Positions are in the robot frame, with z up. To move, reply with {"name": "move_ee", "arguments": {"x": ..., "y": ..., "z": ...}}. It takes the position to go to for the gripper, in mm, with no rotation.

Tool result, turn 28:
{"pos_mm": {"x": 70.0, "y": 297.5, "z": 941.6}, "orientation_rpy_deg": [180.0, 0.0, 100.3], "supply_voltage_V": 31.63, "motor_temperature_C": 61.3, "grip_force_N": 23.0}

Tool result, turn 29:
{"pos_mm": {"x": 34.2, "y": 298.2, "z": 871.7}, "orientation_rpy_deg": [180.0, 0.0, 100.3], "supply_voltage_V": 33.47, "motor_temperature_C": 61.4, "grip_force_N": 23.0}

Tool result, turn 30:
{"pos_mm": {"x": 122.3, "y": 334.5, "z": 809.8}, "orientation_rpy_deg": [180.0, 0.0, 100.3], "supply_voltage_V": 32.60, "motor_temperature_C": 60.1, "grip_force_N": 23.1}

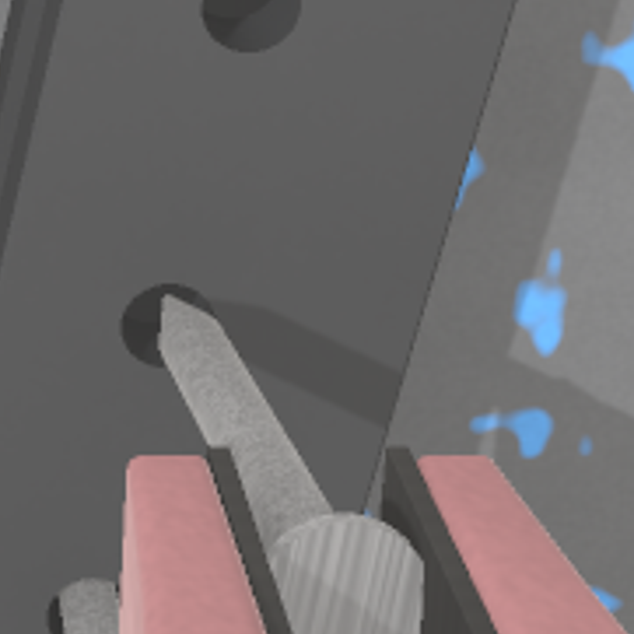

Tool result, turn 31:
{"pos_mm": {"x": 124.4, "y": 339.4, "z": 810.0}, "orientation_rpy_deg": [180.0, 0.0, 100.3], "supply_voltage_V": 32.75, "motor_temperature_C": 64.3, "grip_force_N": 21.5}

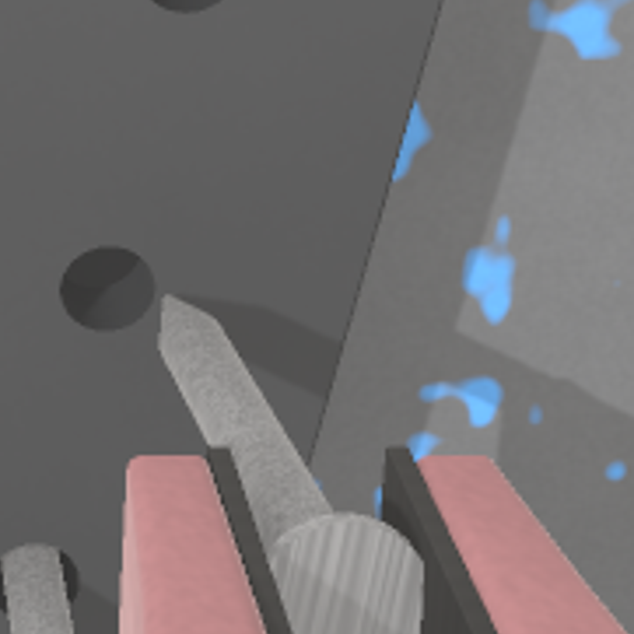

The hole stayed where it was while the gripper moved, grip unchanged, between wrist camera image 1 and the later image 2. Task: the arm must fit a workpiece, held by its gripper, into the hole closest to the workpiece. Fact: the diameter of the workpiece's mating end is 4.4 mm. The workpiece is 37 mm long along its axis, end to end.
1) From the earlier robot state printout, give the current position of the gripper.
{"x": 124.4, "y": 339.4, "z": 810.0}
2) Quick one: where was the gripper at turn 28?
{"x": 70.0, "y": 297.5, "z": 941.6}
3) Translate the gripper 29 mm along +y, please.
{"name": "move_ee", "arguments": {"x": 124.4, "y": 368.4, "z": 810.0}}
